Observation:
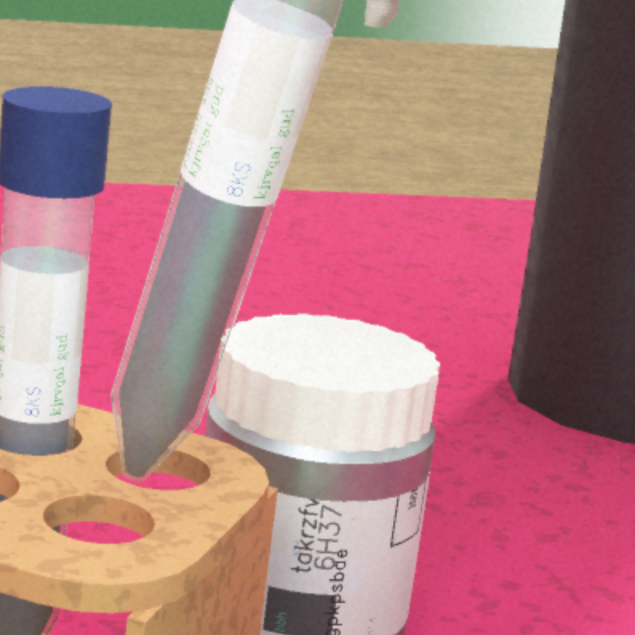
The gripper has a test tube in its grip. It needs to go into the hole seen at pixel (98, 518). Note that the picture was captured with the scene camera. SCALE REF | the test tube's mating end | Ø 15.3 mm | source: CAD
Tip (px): [133, 475]
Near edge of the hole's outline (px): [96, 543]
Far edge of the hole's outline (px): [101, 495]
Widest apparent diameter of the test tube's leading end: 23 px
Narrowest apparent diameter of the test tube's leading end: 12 px
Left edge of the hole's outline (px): [43, 513]
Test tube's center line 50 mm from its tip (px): [220, 209]
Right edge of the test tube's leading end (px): [144, 478]
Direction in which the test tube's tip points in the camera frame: [-0.25, 0.85, 0.46]
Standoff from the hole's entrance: 4.5 mm
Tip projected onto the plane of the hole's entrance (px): [131, 500]
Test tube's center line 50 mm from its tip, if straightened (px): [162, 185]
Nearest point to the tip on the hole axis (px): [101, 493]
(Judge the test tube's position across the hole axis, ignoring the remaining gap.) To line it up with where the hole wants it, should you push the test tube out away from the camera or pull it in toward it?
Pull in
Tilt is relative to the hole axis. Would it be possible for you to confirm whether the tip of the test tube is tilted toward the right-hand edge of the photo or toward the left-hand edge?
It is tilted toward the left-hand edge.
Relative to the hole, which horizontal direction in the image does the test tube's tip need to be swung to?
Right
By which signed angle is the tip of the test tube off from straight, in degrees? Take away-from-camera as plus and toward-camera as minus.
+7°
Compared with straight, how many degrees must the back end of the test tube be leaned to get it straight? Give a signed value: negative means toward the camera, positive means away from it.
+7°
